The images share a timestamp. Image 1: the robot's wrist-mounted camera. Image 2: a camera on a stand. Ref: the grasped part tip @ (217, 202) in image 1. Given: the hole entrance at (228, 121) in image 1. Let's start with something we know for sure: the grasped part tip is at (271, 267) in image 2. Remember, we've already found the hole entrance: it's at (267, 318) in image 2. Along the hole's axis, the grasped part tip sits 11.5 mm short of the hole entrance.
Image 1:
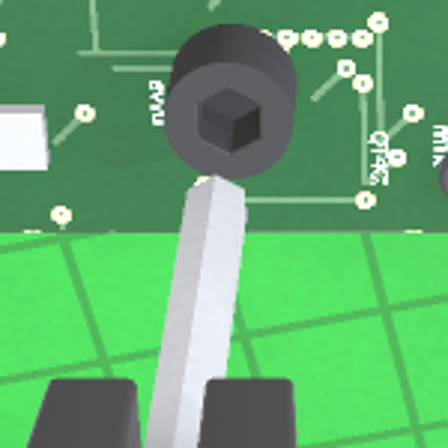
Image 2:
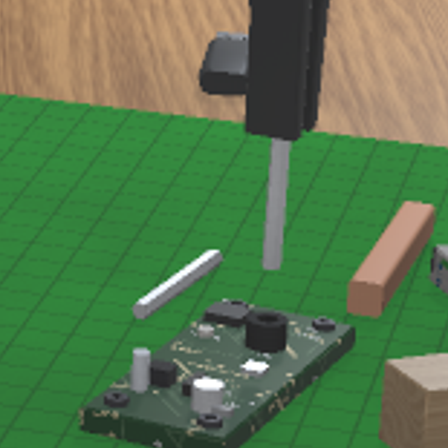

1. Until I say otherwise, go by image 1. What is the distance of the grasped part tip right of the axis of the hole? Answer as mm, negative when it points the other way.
0.0
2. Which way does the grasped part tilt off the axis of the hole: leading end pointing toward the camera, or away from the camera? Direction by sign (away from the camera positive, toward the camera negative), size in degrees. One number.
-0.2
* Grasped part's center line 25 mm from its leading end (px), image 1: (185, 411)
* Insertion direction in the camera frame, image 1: [0.00, -0.59, 0.81]
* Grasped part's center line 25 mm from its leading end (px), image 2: (279, 155)
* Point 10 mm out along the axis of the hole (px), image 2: (270, 274)
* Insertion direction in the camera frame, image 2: [-0.06, 0.97, 0.22]
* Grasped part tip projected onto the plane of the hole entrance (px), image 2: (267, 318)
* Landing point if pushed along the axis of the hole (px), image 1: (228, 121)
